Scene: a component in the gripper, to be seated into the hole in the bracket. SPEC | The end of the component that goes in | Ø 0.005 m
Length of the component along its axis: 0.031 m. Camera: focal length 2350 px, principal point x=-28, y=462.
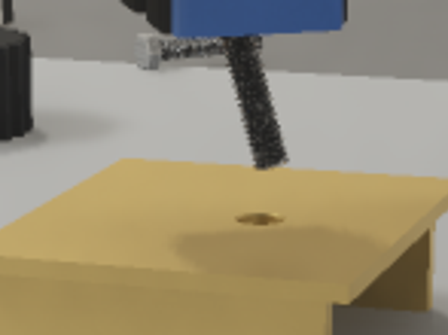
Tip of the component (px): x=272, y=166
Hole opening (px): x=260, y=218
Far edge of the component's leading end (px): x=272, y=163
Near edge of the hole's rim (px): x=260, y=224
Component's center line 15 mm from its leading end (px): x=243, y=57
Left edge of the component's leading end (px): x=254, y=171
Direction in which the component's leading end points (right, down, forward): [0.29, 0.93, 0.22]

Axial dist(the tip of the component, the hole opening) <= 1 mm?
No
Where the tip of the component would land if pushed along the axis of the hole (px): x=271, y=234

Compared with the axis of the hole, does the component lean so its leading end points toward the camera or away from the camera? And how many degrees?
Toward, 5°

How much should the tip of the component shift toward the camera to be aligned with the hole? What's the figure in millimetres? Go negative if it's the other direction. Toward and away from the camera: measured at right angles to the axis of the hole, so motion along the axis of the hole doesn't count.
-9

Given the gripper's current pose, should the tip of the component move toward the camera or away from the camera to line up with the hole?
Away

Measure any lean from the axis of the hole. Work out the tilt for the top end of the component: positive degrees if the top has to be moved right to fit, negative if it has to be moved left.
+15°

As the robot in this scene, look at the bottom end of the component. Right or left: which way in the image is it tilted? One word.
right
